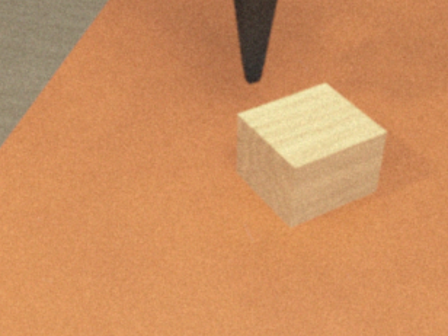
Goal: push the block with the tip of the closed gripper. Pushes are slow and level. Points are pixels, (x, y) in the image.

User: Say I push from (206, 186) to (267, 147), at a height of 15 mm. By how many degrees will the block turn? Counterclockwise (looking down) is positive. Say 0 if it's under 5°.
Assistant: -28
